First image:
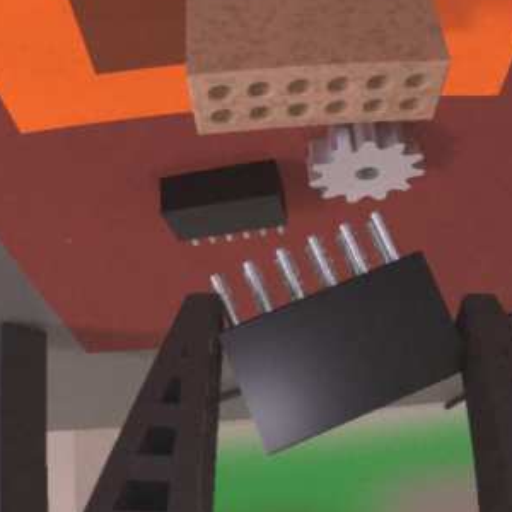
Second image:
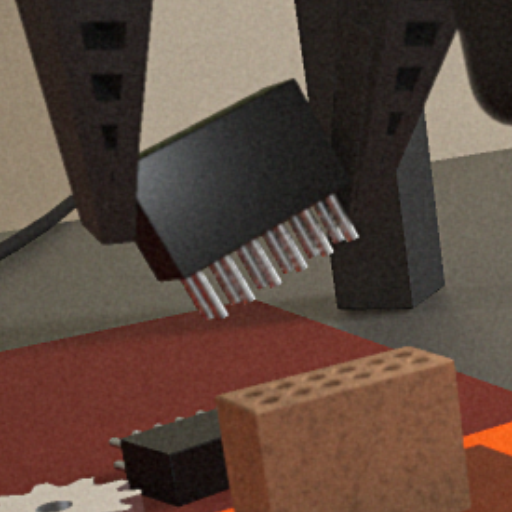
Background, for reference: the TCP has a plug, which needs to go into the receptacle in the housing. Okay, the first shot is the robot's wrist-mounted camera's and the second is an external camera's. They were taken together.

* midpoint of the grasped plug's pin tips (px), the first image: x=296, y=247
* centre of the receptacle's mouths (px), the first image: x=319, y=98
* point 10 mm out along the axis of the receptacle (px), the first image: x=328, y=162
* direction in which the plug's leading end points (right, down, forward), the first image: [-0.39, -0.91, 0.12]
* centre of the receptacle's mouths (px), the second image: x=337, y=376
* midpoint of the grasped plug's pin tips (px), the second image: x=282, y=277
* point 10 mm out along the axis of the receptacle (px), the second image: x=327, y=311
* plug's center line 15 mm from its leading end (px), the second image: x=234, y=193
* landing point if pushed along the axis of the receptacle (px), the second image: x=293, y=347
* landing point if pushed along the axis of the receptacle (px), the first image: x=289, y=181

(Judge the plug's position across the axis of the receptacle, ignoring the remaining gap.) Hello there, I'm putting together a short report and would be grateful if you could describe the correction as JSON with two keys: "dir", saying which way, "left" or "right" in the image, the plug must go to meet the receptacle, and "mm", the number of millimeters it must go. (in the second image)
{"dir": "right", "mm": 5.9}

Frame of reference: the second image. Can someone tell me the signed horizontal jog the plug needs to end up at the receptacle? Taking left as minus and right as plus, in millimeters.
+5.9 mm

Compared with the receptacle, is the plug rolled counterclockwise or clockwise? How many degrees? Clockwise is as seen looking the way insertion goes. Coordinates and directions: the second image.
0 deg

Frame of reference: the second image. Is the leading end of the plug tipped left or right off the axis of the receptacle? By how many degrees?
21 deg right

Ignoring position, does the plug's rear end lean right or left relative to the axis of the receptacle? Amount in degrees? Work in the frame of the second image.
21 deg left

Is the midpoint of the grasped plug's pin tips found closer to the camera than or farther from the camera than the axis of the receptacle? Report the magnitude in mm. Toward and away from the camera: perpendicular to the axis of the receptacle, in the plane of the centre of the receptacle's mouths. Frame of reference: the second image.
20.5 mm farther

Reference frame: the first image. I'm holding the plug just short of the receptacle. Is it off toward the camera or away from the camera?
It's off away from the camera.

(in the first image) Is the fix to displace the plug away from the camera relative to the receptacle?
No
